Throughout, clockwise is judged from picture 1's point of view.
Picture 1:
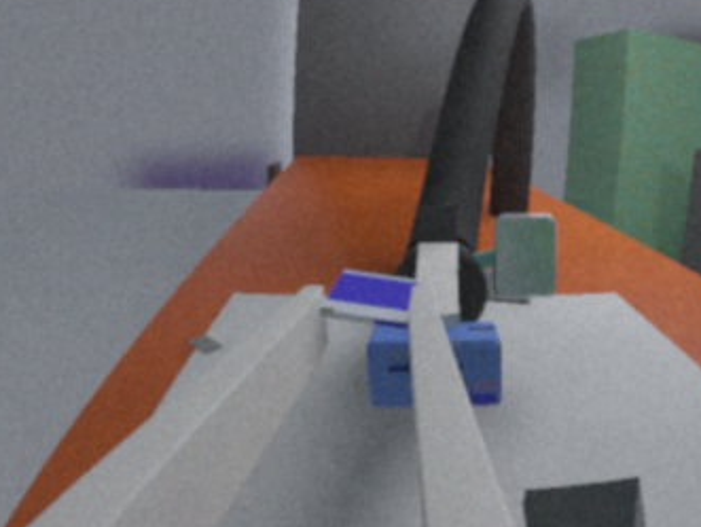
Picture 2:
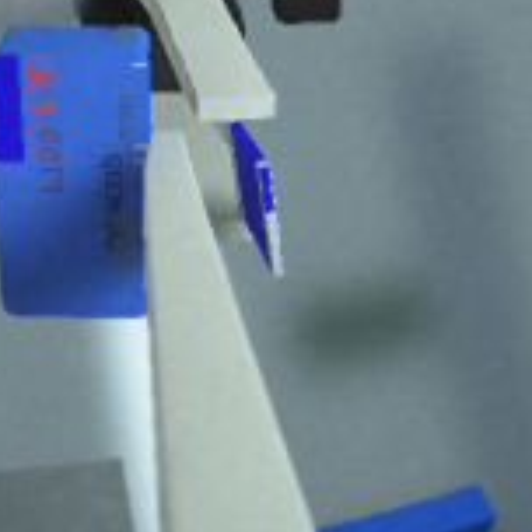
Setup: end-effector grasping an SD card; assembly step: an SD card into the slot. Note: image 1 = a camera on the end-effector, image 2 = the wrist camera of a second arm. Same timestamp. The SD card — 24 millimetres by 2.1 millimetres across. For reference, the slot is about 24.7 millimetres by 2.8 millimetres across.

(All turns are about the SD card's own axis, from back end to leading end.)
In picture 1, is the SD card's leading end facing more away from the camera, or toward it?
away
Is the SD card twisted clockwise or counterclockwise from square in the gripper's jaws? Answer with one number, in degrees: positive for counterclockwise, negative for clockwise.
-8.9
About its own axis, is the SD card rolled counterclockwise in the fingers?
no
